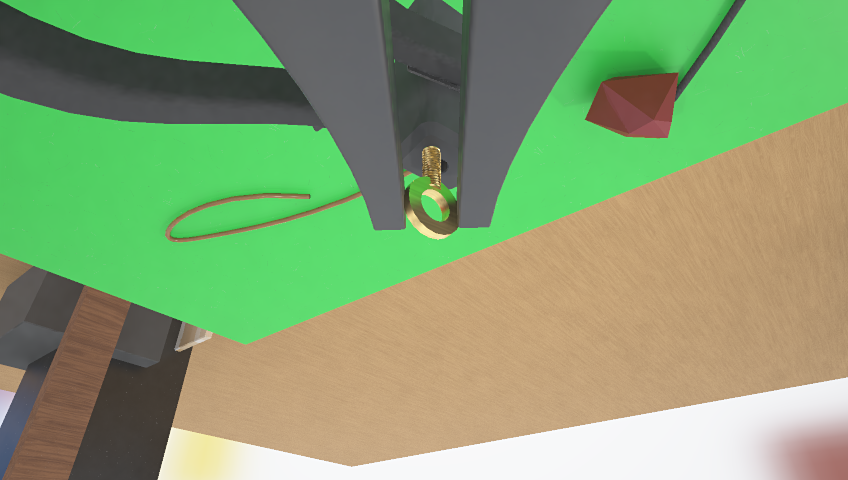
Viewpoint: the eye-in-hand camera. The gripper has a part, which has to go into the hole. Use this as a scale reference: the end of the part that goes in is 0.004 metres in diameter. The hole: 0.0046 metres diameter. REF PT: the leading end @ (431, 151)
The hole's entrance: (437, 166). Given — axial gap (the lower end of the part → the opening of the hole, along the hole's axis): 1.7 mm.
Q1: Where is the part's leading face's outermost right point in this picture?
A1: (440, 151)

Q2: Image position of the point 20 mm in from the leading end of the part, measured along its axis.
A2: (432, 230)

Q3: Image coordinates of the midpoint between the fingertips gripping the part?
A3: (431, 215)

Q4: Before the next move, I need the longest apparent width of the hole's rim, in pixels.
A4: 20 px

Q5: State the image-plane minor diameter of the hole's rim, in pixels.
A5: 14 px

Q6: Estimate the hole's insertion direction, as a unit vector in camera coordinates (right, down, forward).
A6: [-0.01, -0.82, 0.57]

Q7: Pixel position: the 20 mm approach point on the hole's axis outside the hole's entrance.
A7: (440, 238)

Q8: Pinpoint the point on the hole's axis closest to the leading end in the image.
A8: (437, 172)

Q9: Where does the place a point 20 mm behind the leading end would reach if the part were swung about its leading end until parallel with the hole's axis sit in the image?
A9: (433, 225)

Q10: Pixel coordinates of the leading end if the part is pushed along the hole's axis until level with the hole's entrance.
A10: (431, 145)

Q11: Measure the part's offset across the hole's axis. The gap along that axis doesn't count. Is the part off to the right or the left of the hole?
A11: It's off to the left.

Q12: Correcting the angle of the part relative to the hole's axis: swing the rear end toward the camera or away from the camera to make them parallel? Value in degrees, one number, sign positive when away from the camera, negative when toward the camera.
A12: -5

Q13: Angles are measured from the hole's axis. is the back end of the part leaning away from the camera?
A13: yes

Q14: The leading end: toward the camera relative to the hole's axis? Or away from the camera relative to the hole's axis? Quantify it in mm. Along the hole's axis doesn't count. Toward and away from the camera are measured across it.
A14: Toward, 6.7 mm

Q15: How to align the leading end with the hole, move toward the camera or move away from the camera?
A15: Away

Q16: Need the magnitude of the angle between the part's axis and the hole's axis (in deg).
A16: 5°
